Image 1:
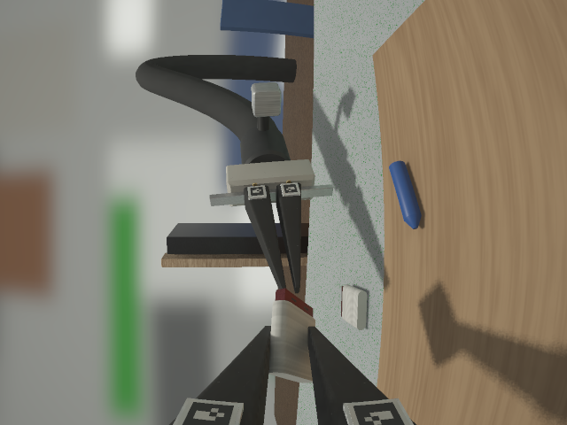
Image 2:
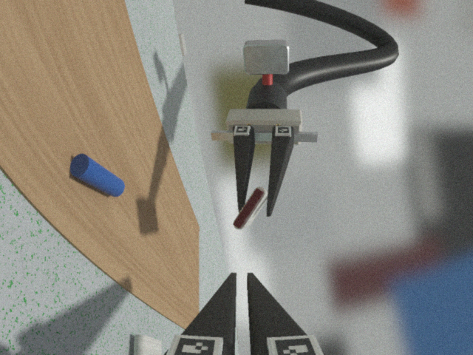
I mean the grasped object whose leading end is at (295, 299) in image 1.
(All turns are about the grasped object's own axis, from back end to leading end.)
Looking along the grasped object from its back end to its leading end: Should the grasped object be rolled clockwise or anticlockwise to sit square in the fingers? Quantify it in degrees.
31.0 deg clockwise
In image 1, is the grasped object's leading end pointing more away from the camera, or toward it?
Away
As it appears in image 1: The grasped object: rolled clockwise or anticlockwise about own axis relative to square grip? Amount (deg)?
31.0 deg anticlockwise
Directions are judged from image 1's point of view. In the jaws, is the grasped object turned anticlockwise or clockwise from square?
Anticlockwise
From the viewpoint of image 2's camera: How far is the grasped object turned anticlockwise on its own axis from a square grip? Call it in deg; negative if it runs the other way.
-31.0
